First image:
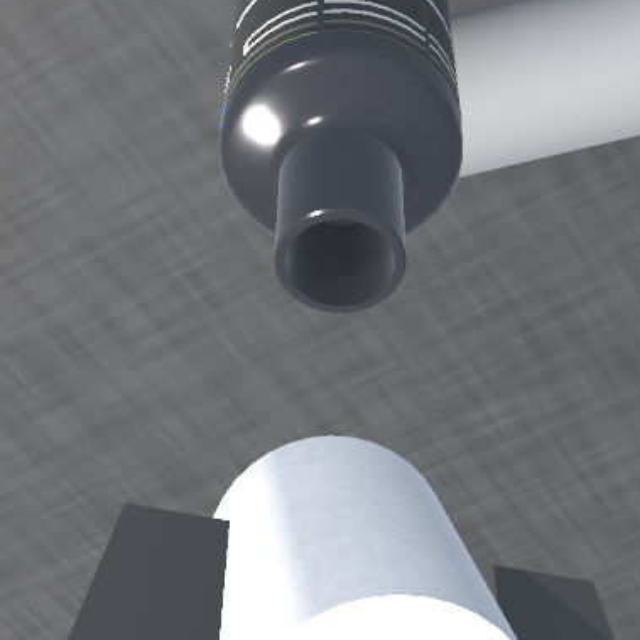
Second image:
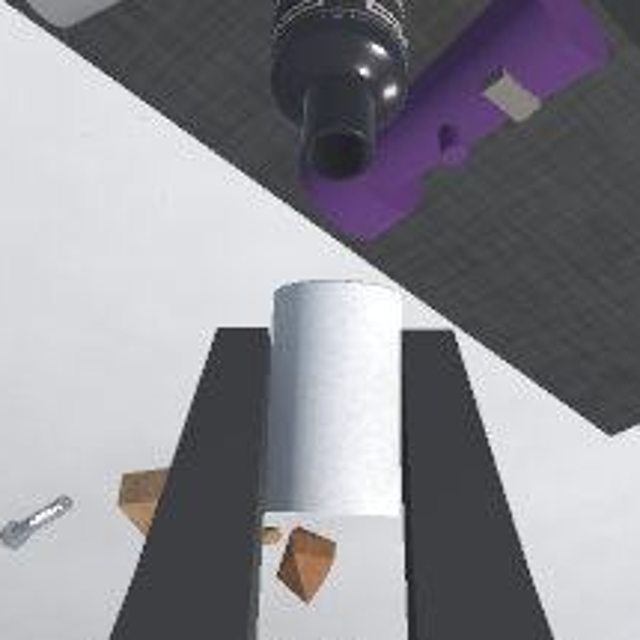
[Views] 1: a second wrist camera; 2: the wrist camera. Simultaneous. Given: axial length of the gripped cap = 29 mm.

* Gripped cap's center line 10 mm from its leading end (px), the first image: (345, 608)
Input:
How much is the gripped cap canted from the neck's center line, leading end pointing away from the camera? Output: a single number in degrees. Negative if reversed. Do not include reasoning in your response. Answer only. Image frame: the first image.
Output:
27
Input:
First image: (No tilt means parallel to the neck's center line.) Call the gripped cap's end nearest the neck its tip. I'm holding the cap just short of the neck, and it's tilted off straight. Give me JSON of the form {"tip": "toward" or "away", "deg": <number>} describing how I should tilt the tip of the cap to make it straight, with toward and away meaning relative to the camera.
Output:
{"tip": "toward", "deg": 27}
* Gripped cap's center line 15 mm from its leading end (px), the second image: (334, 406)
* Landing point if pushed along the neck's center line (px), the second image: (339, 143)
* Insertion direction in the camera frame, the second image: [0.00, -0.74, 0.67]
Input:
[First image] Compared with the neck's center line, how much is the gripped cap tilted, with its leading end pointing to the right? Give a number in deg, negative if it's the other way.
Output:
-7
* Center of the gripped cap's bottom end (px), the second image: (337, 294)
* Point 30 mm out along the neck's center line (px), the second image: (336, 302)
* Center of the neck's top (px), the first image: (340, 263)
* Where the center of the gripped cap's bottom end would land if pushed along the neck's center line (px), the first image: (332, 286)
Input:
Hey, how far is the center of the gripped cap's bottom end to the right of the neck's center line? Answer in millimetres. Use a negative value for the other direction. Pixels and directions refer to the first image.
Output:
-1
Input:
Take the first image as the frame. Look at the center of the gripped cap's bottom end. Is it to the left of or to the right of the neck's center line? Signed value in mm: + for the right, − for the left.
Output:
-1
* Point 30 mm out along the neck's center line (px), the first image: (338, 518)
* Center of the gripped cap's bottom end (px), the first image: (328, 552)
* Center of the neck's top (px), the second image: (338, 155)
